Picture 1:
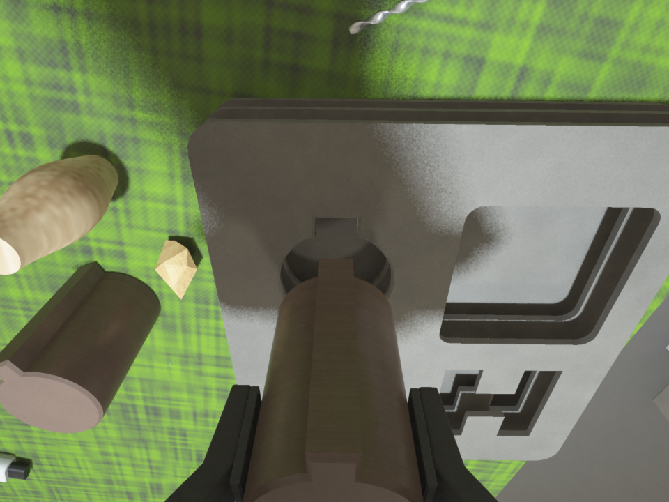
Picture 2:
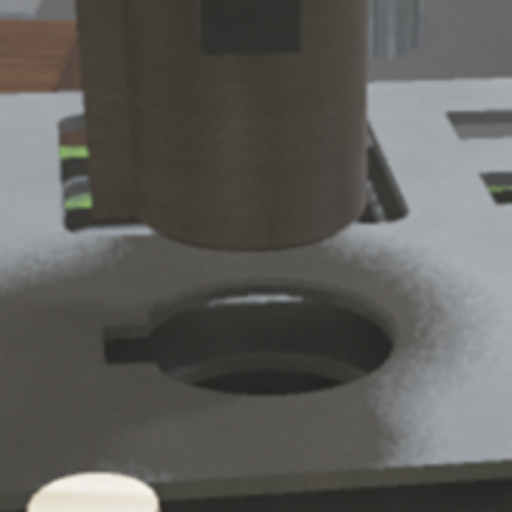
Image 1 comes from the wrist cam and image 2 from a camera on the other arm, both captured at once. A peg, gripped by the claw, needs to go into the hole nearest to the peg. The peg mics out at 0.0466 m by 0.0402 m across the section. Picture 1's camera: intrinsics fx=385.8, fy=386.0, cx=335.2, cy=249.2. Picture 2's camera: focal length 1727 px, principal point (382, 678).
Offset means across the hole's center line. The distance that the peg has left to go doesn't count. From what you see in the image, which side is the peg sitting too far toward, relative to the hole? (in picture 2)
The left
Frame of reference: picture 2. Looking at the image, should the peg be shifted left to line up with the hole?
No
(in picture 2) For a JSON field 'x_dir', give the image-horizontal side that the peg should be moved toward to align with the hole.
right
